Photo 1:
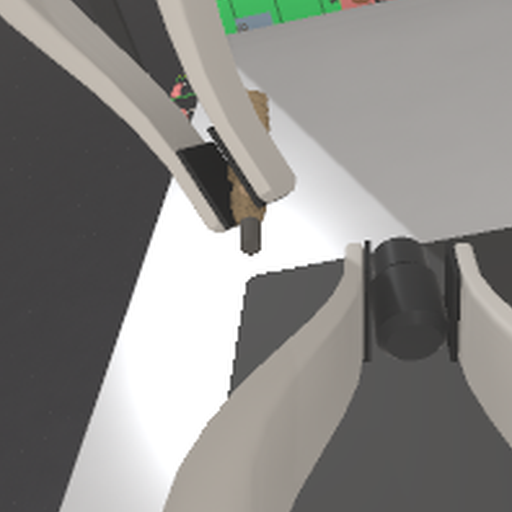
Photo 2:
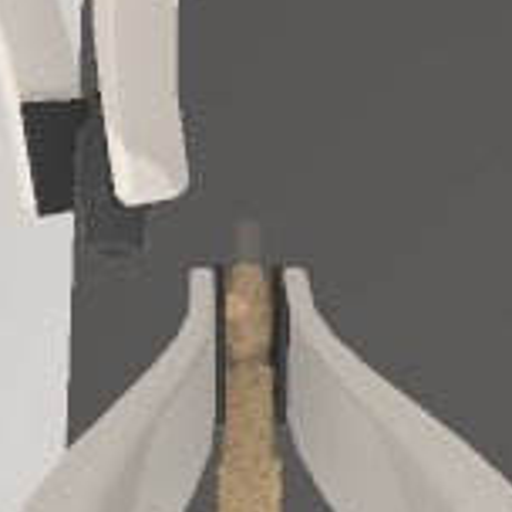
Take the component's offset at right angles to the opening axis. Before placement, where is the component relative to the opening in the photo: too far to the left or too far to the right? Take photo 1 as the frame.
It's too far to the left.
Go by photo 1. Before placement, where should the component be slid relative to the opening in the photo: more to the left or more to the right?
It should be slid more to the right.
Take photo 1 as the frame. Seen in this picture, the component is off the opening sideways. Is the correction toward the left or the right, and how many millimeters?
Toward the right, 30.5 mm
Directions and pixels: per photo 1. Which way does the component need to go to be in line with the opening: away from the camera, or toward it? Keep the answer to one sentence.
It needs to go away from the camera.
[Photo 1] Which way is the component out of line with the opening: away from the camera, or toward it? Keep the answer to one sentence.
It is out of line toward the camera.
